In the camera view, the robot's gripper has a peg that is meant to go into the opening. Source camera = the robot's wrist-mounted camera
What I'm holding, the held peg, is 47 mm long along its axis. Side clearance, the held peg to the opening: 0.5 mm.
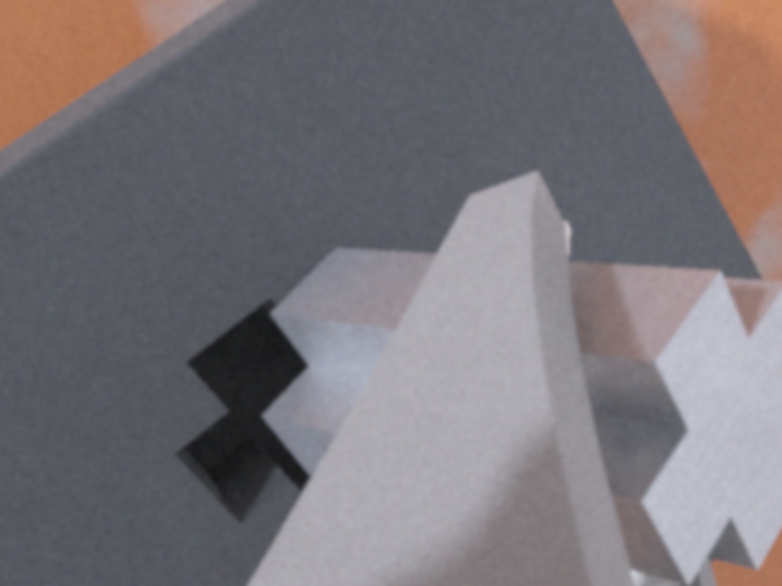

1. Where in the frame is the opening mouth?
[300, 415]
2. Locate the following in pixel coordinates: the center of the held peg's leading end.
[365, 367]
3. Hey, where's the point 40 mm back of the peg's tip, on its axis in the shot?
[666, 416]
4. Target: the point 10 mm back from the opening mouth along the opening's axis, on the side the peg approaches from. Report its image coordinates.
[325, 437]
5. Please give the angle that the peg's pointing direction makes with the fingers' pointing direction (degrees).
56 deg
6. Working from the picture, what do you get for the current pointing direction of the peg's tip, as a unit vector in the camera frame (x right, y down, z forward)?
[-0.78, -0.10, 0.62]
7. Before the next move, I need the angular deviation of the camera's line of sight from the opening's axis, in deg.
20 deg
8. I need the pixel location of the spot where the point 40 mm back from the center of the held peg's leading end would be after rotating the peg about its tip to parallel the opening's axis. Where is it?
[525, 472]
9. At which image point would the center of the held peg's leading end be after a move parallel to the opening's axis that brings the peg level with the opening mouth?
[341, 351]
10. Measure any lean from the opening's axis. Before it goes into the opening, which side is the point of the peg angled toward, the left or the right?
It's angled toward the left.
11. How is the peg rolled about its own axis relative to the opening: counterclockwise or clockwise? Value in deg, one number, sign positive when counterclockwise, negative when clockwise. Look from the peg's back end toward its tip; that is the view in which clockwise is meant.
0
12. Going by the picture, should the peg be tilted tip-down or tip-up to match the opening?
tip-up
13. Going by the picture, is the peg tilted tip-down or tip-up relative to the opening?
tip-down
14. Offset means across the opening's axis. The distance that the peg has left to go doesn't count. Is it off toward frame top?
Yes
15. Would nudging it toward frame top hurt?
Yes
